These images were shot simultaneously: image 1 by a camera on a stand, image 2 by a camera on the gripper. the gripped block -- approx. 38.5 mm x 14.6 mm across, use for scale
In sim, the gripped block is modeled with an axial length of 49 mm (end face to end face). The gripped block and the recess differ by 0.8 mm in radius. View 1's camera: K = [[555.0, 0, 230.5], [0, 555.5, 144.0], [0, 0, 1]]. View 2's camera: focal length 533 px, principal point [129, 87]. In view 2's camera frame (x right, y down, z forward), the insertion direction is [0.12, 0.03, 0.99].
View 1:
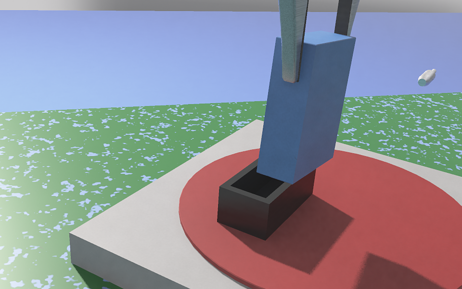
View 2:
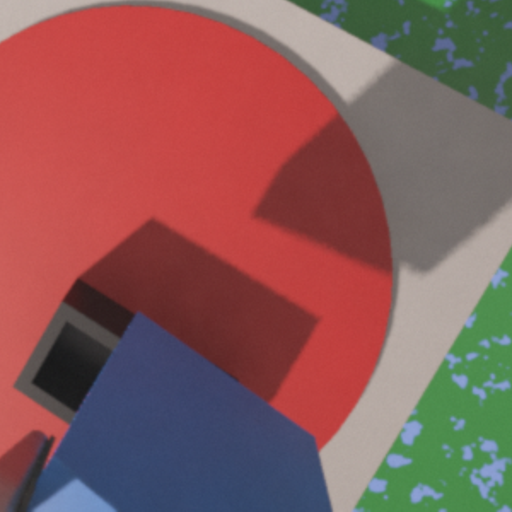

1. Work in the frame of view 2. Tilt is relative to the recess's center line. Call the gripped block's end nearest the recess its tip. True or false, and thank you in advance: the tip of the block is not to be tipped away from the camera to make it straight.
True

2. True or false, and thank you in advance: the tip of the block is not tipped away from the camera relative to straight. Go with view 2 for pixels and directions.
False

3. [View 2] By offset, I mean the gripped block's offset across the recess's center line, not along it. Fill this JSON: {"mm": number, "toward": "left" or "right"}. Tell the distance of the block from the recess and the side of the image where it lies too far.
{"mm": 15.6, "toward": "right"}

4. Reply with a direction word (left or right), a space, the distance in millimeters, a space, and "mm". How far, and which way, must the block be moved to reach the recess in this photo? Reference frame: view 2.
left 15.6 mm

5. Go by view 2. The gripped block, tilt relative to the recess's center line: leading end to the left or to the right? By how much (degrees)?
6° right

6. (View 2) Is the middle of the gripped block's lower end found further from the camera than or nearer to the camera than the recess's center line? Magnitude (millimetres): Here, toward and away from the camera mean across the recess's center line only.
9.6 mm nearer

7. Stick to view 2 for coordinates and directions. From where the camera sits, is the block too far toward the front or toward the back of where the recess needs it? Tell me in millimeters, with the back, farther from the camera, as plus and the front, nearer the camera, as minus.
-9.6 mm
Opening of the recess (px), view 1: [271, 173]
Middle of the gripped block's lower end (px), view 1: [296, 164]
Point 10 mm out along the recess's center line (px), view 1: [273, 151]
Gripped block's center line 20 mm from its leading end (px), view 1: [305, 115]
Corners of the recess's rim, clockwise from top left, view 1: [230, 185], [275, 152], [307, 161], [265, 198]
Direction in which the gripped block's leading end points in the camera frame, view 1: [-0.12, 0.94, 0.33]
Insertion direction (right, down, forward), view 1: [-0.07, 0.91, 0.41]
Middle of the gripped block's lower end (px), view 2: [203, 402]
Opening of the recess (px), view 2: [125, 402]
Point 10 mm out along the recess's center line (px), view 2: [119, 430]
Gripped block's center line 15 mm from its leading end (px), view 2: [196, 447]
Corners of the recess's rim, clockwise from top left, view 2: [66, 320], [225, 423], [187, 487], [30, 382]
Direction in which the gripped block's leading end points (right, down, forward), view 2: [0.21, 0.09, 0.97]
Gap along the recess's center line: 12.8 mm
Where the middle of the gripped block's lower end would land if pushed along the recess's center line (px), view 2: [201, 369]
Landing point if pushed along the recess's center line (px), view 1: [293, 193]
